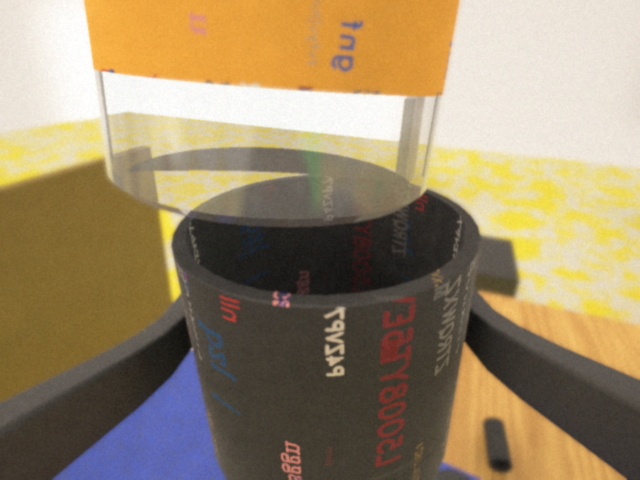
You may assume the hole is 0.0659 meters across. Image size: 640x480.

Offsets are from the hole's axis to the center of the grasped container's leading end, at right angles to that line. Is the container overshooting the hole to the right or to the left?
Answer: left

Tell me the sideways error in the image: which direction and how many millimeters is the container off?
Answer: Left, 11.0 mm

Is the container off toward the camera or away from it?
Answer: toward

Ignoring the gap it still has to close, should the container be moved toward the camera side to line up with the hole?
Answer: No

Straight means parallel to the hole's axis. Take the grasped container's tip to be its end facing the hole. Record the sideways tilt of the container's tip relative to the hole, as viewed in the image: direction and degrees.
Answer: Left, 6°

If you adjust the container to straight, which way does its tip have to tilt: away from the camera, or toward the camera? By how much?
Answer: Away from the camera, 3 degrees

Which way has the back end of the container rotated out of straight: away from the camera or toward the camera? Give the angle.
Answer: Away from the camera, 3°
